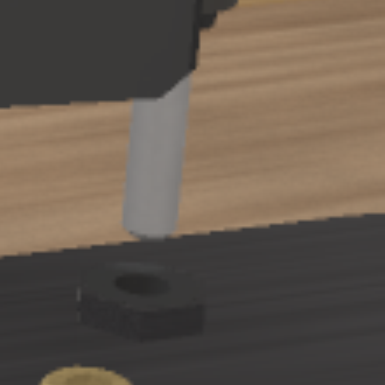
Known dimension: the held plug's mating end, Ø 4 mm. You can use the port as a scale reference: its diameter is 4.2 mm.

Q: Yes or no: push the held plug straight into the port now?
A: Yes. It's lined up and straight, so push it straight in.

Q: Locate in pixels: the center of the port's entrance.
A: (142, 285)

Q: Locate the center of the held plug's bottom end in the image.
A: (148, 233)

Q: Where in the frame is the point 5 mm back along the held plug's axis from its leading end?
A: (154, 167)

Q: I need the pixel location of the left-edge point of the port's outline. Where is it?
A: (113, 282)

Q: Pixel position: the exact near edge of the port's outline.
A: (141, 295)

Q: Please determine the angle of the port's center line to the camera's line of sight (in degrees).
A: 69°

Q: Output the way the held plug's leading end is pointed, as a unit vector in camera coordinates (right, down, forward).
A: [-0.07, 0.97, 0.22]

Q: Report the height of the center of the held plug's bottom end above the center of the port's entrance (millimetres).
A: 4.0 mm

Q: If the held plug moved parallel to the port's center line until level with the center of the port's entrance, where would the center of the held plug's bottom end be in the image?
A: (143, 285)
